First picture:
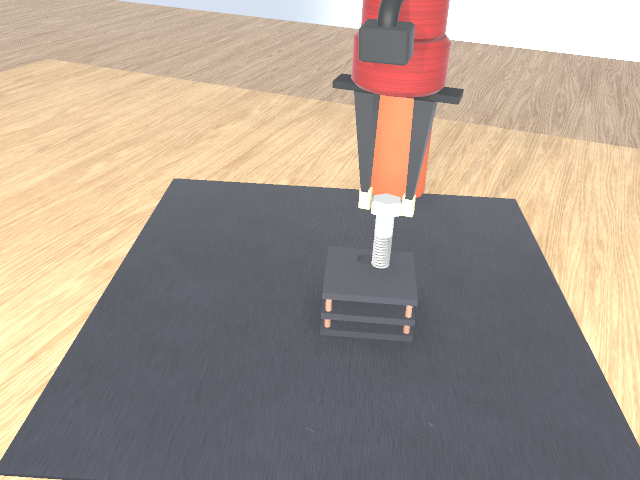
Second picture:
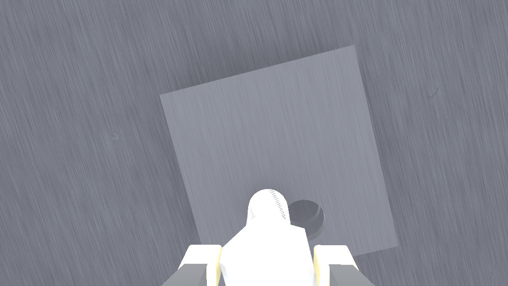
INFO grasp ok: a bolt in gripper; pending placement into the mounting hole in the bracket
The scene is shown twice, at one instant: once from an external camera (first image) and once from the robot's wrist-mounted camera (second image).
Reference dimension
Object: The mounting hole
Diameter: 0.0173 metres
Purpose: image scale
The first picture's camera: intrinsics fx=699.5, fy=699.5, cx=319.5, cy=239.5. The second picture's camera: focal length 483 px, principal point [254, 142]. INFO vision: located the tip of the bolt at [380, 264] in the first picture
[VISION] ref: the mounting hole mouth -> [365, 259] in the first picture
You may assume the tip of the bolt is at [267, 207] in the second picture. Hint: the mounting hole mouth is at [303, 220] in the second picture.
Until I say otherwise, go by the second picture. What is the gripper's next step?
Swing the bolt's back end 2.1° toward the viewer, pivoting on its tip. Move the bolt 13.5 mm to the right and 7.5 mm away from the viewer. Then slide it straight in.
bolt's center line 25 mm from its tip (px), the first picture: [382, 238]
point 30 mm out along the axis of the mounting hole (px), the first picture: [368, 228]
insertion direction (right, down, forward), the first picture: [-0.05, 0.89, 0.46]
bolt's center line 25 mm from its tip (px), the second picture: [268, 229]
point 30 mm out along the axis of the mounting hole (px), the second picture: [310, 247]
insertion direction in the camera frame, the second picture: [0.02, -0.15, 0.99]
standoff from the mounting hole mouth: 0.4 mm
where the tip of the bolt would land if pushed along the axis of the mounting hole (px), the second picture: [267, 207]
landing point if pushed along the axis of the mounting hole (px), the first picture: [380, 265]
